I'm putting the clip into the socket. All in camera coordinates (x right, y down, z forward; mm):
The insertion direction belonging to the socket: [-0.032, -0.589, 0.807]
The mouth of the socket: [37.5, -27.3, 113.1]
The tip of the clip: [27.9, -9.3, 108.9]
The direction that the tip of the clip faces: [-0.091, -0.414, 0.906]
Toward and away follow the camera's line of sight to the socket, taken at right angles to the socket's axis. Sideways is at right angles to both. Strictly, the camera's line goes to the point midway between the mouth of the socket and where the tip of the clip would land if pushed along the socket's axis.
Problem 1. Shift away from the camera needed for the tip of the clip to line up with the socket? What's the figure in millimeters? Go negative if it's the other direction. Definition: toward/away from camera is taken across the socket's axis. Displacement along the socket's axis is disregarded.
-4.0

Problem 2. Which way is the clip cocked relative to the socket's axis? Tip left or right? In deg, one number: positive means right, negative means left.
-9.4

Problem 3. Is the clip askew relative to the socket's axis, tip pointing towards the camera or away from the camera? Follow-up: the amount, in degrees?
away, 7.4 degrees

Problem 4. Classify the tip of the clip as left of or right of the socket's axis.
left
